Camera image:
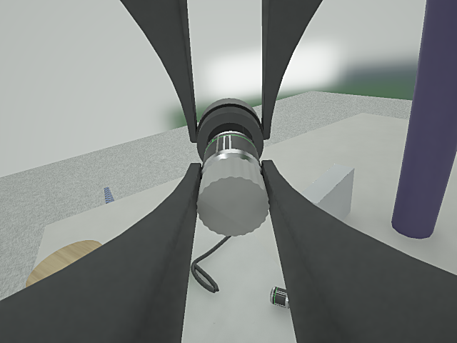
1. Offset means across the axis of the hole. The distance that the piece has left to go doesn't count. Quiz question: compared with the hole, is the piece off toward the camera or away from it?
Toward it

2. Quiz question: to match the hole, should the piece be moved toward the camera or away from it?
Away from it
